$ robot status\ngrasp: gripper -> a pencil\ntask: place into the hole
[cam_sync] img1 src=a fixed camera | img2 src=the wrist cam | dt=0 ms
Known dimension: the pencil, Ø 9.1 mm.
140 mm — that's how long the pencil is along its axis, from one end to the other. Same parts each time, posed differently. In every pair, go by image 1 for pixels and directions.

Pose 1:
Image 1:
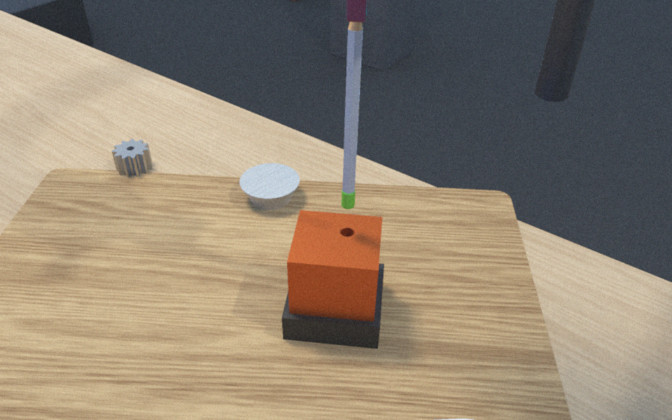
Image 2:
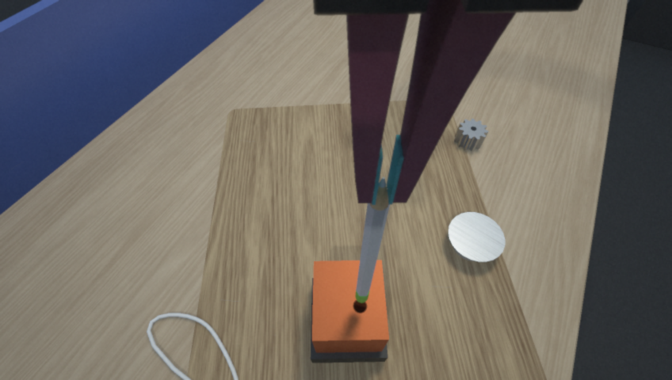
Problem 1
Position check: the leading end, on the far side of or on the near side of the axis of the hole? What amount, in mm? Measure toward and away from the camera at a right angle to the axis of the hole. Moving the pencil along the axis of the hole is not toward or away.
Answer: 0.0 mm
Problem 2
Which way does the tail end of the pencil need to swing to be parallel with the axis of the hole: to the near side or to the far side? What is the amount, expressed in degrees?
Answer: 0°
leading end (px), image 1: (347, 206)
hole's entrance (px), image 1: (347, 231)
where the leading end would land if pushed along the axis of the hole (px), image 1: (346, 231)

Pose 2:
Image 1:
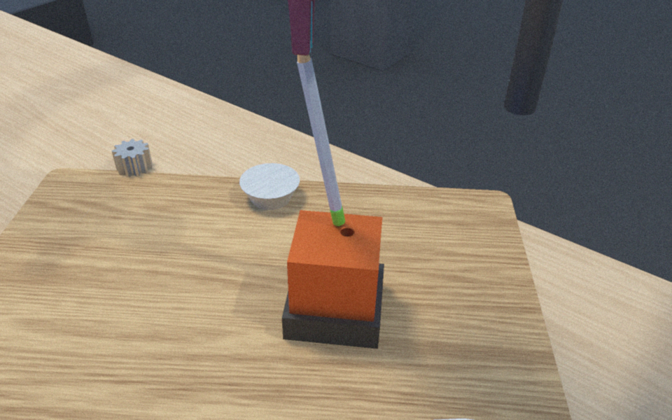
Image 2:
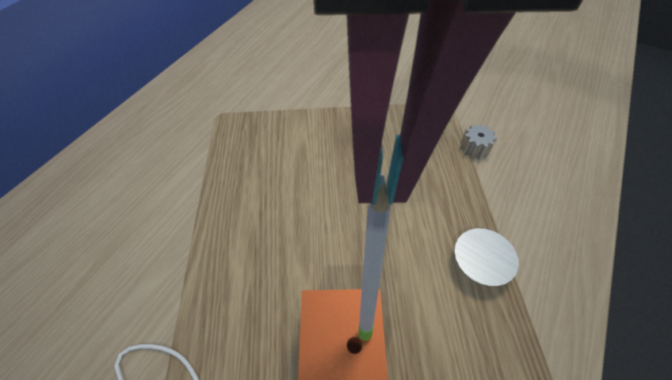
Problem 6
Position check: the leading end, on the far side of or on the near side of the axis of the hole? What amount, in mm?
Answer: 7.6 mm to the far side
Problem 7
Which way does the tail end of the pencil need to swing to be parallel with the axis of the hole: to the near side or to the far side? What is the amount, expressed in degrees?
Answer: 1° to the near side
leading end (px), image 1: (339, 222)
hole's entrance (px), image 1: (347, 231)
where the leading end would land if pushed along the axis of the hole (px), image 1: (339, 224)
